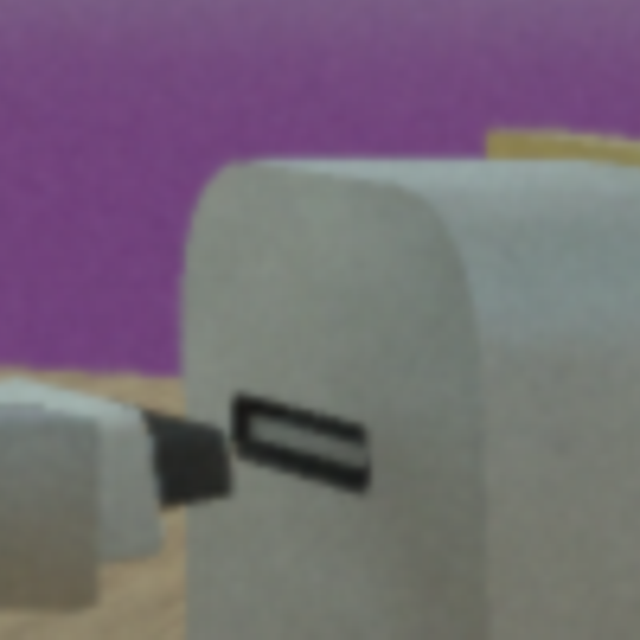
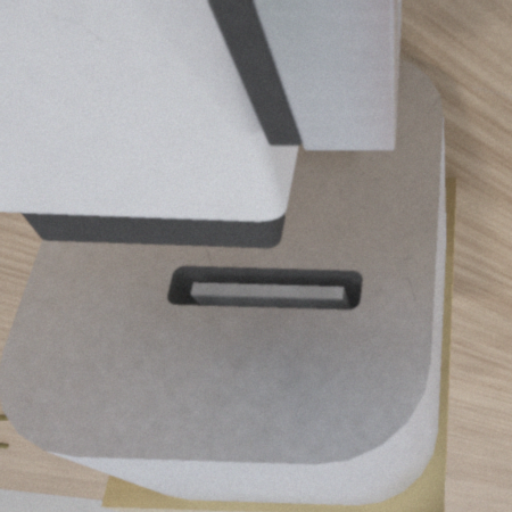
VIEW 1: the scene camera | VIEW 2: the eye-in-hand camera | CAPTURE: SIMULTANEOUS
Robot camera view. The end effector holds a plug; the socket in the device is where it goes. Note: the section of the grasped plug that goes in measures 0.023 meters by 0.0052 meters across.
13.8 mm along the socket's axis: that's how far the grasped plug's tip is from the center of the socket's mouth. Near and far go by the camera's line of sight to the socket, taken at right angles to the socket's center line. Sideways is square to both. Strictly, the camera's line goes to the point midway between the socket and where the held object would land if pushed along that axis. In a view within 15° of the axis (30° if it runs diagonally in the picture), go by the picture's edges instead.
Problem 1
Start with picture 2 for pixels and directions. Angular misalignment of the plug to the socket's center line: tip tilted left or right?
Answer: Left
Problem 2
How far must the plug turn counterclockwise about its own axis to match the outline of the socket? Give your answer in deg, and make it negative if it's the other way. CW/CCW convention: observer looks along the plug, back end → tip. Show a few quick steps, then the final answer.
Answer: Across its tip, its midline runs from (45, 222) to (283, 230)
Matched to the socket, that would run from (47, 219) to (283, 233)
So it's rolled about 2° counterclockwise
Answer: -2
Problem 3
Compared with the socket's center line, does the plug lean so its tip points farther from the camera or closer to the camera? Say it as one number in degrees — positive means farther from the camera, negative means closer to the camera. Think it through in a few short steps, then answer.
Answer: Tip at (166, 226)
20 mm back along its center line: (67, 32)
If it were straight, that would be at (37, 59)
The difference has a component of 16.8 px farther from the camera
At about 10.1 px/mm, that's 16.8 / 10.1 = 1.7 mm
Its back end leans asin(1.7 / 20) = 5° that way, so its tip points closer to the camera
Answer: -5
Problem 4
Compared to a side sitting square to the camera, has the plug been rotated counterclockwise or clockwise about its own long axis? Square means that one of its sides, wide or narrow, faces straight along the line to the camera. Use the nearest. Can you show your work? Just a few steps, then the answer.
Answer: Across its tip, its midline runs from (45, 222) to (283, 230)
Square to the camera, that would run from (42, 272) to (275, 186)
So it's rolled about 32° clockwise
Answer: Clockwise
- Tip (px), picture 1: (172, 446)
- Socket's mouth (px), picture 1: (298, 442)
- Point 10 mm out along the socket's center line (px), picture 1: (184, 446)
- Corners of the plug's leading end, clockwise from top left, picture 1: (110, 398), (226, 427), (237, 498), (121, 464)
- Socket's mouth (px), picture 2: (265, 287)
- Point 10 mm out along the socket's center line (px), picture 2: (238, 242)
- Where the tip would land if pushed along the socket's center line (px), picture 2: (216, 292)
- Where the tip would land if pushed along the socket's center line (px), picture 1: (332, 441)
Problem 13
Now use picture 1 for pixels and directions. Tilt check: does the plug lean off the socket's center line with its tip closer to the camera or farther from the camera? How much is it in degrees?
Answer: 4° closer
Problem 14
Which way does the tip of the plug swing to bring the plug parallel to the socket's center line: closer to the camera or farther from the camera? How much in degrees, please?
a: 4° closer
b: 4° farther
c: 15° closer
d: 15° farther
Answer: b
